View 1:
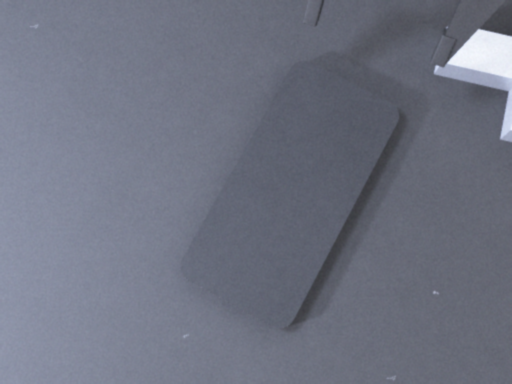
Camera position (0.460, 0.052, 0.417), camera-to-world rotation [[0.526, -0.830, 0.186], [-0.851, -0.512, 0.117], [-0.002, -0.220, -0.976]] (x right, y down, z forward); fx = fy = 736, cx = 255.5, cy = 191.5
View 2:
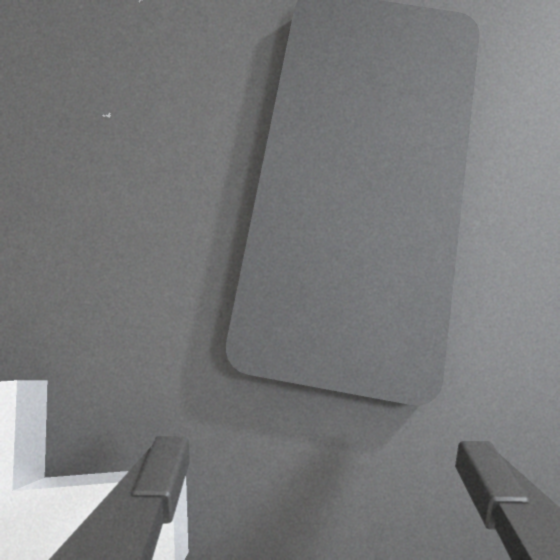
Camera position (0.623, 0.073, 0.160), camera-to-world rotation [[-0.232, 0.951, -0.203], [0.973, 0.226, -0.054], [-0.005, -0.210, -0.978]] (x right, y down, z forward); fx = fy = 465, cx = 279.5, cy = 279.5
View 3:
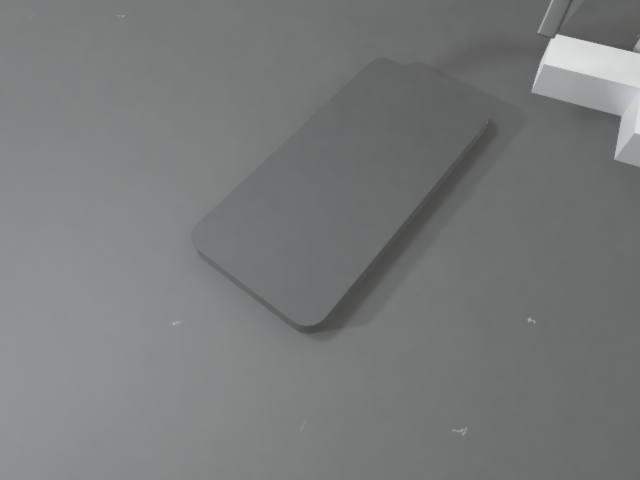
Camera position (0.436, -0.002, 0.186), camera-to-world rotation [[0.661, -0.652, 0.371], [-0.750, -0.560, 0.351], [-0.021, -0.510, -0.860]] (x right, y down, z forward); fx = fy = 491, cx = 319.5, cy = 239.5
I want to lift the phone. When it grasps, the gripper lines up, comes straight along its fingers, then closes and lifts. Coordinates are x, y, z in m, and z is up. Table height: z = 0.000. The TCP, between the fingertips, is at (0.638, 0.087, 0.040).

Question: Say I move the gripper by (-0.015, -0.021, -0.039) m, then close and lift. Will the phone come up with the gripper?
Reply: No

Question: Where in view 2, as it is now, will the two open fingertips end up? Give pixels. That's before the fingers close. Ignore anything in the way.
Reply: (164, 370) and (359, 373)
